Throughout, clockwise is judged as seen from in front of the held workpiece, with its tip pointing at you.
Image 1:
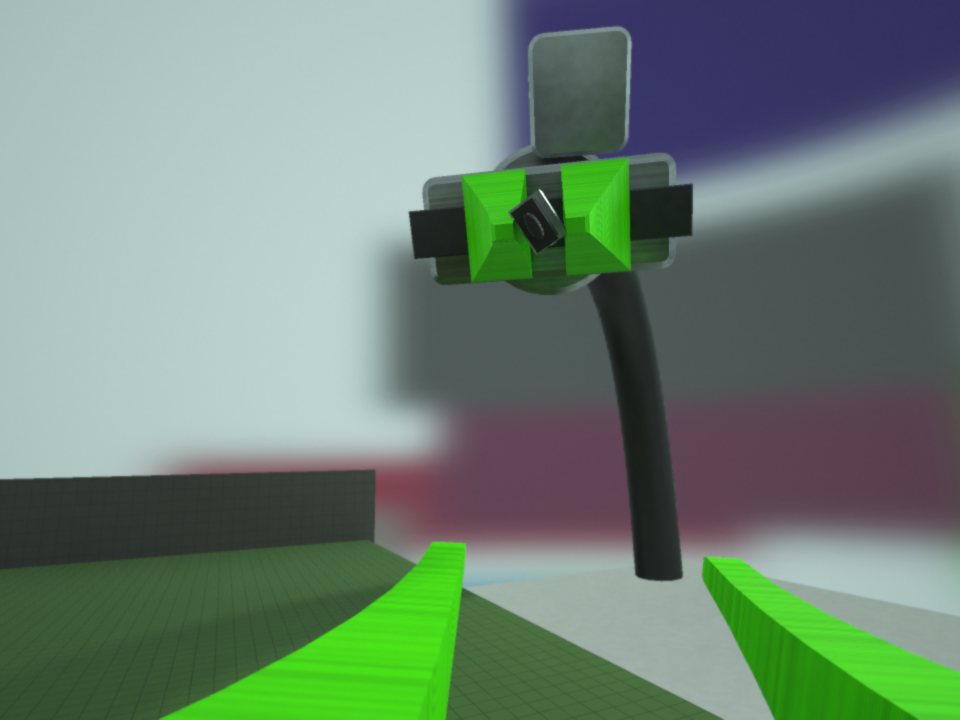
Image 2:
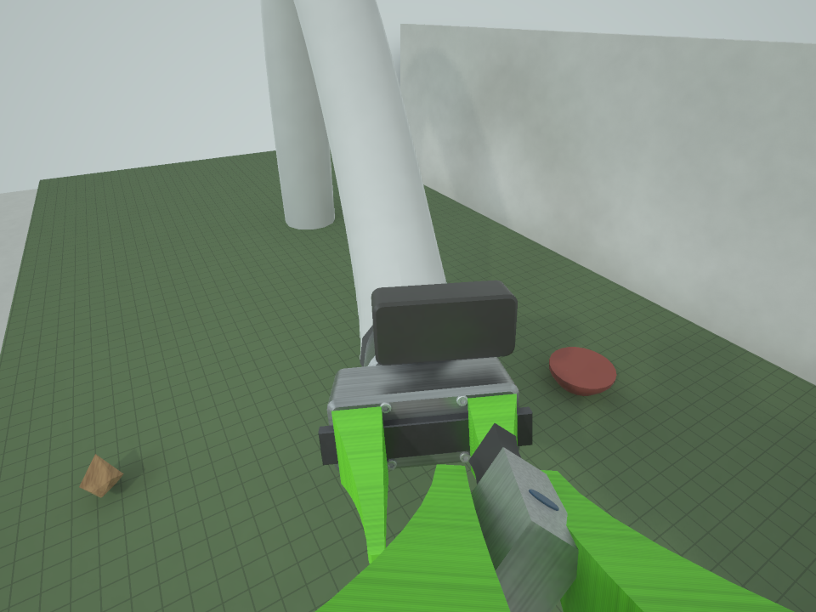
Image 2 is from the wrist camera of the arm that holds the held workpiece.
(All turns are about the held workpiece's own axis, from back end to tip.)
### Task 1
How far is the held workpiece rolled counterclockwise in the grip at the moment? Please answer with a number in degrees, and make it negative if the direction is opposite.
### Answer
30
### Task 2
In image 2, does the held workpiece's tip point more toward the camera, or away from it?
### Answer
Away
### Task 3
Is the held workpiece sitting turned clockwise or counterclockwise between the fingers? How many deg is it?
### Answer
Counterclockwise, 30 degrees
